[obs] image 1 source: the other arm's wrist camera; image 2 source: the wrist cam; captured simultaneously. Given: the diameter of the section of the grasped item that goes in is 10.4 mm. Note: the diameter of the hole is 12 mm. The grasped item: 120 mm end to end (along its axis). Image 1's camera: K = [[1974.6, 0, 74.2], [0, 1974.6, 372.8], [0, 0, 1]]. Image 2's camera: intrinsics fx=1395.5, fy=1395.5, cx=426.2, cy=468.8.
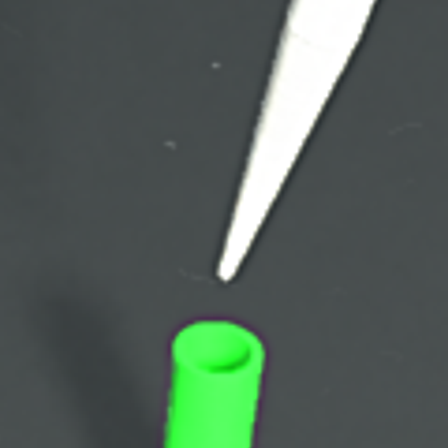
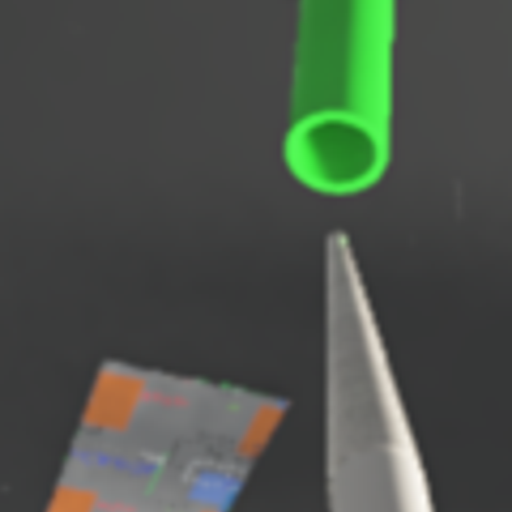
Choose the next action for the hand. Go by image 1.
Swing the grasped item's back end 11.0° to the left and 2.7° further from the camera, pivoting on its leading end. Move the grasped item 0.001 m further from the camera. Then slide it straight in.
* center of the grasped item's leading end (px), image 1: (224, 273)
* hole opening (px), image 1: (218, 351)
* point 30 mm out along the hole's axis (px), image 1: (236, 205)
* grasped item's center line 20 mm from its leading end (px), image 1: (261, 179)
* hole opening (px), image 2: (336, 152)
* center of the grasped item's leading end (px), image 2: (336, 238)
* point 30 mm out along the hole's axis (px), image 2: (327, 298)
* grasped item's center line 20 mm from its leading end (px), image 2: (350, 326)
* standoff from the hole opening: 0.017 m
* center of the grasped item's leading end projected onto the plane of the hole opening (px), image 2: (340, 158)
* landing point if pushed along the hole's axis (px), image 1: (214, 354)

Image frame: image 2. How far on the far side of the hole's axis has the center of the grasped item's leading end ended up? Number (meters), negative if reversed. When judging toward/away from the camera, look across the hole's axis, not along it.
0.001
